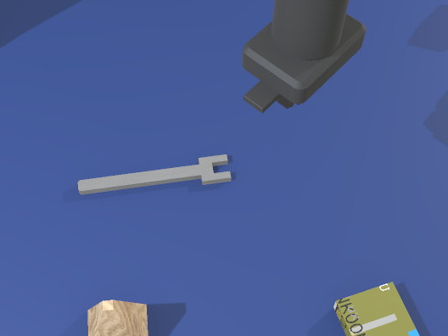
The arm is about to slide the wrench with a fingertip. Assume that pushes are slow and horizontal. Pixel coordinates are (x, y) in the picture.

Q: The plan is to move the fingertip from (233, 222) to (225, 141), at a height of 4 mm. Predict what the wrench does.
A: It slides, and turns counterclockwise by about 30° (seen from above).
